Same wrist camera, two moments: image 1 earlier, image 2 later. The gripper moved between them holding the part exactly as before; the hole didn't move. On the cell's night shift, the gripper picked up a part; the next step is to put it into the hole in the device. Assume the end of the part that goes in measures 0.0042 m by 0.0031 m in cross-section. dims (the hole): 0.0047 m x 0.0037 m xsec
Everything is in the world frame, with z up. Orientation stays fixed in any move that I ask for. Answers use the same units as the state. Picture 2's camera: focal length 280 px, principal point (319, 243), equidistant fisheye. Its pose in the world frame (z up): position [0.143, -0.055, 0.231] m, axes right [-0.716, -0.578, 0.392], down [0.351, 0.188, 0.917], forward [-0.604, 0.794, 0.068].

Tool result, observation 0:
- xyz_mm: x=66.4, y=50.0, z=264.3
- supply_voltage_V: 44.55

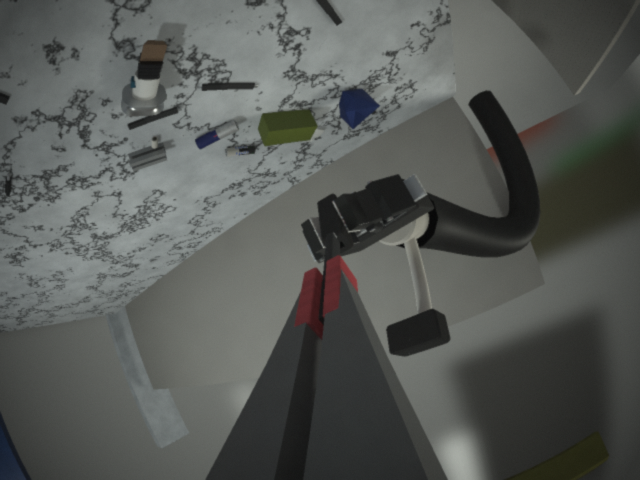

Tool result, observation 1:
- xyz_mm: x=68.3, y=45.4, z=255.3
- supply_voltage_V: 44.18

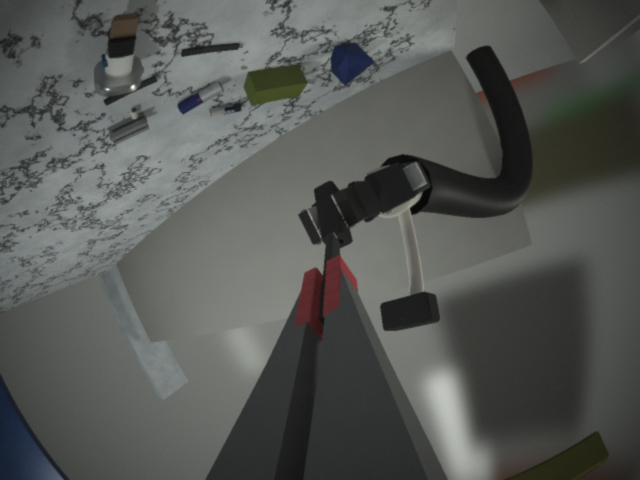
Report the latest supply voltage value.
44.18 V
